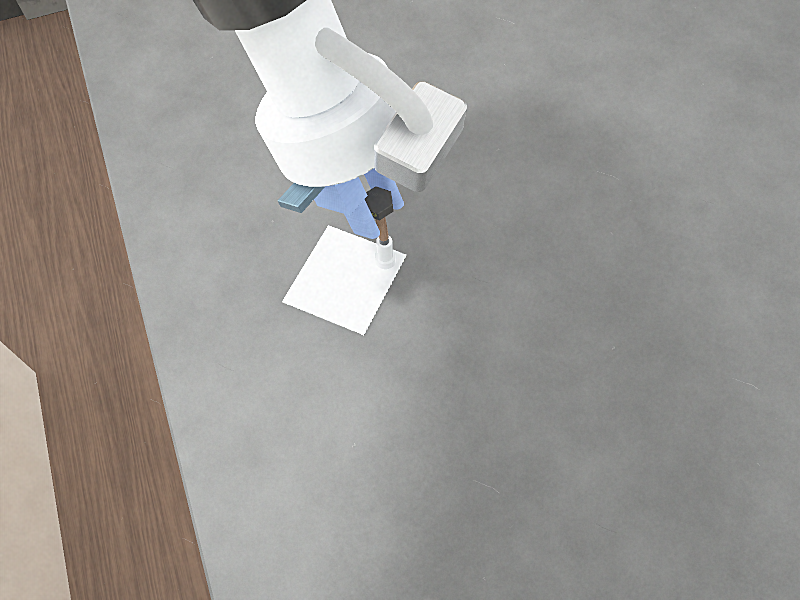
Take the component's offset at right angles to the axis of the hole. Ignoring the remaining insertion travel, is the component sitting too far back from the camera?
No.
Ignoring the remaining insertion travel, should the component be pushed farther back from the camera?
Yes.
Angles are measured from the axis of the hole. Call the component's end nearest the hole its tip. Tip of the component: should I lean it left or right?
Left.
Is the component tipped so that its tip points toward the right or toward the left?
Its tip points toward the right.
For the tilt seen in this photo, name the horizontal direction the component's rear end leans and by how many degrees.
Left, 4°
